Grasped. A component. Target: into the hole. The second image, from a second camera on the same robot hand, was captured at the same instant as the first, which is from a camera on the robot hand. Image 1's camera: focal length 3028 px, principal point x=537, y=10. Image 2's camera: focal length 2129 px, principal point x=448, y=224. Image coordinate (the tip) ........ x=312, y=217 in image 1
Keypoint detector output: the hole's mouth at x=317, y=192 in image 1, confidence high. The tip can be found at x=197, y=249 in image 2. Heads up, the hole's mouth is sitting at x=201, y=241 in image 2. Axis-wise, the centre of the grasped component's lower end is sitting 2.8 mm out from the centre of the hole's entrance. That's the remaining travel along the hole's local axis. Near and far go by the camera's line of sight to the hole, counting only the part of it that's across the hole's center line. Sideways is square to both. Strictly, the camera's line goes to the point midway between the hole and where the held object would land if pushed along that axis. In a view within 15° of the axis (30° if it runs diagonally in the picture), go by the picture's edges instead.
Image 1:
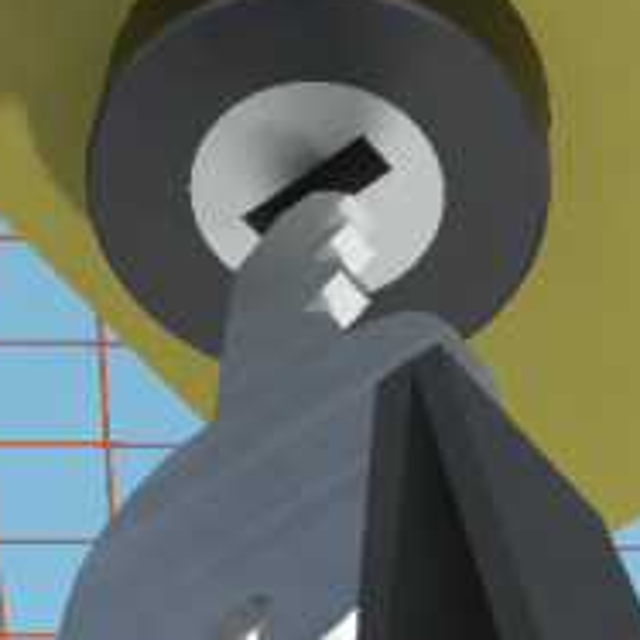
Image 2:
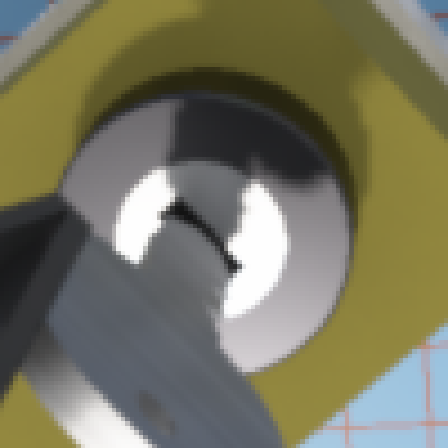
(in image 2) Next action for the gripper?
It's lined up and straight, so guide it straight in.
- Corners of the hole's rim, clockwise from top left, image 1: x=241, y=216, x=362, y=133, x=394, y=168, x=273, y=250
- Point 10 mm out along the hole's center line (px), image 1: x=305, y=285
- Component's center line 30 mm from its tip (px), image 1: x=274, y=538
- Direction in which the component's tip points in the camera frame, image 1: [-0.01, -0.45, 0.89]
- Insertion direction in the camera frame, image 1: [0.00, -0.46, 0.89]
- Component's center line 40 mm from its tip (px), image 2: x=135, y=436
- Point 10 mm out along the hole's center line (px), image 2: x=188, y=278
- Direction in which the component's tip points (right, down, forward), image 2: [0.00, -0.31, 0.95]
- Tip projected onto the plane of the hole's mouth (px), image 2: x=201, y=239
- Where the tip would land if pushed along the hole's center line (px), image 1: x=315, y=192

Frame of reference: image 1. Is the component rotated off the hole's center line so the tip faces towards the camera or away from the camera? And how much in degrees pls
Away, 0.3 deg
